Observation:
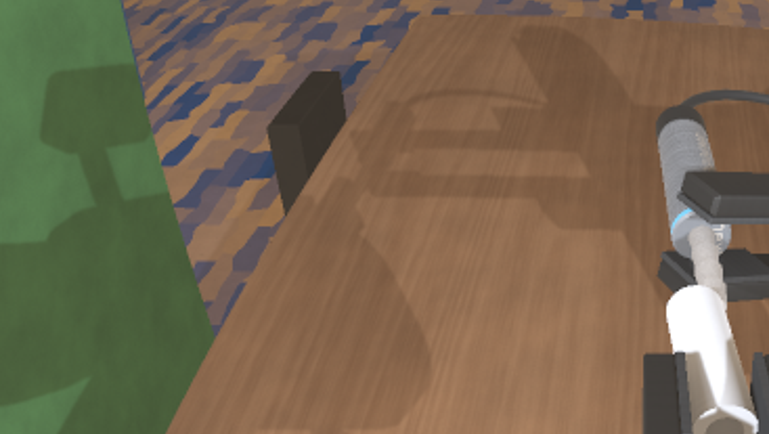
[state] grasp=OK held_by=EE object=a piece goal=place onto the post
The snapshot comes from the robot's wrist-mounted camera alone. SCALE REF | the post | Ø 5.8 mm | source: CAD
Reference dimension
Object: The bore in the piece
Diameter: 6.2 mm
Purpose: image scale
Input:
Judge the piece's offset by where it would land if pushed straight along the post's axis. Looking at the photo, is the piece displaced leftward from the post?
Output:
Yes
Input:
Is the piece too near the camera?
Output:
Yes
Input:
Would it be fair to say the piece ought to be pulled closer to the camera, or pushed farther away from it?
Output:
pushed
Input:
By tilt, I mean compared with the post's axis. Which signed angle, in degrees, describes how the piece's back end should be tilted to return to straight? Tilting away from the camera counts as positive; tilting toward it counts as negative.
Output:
+4°
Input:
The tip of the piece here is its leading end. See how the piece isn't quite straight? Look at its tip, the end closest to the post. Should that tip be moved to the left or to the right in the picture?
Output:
Right
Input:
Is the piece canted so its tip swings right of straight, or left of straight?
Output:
Left
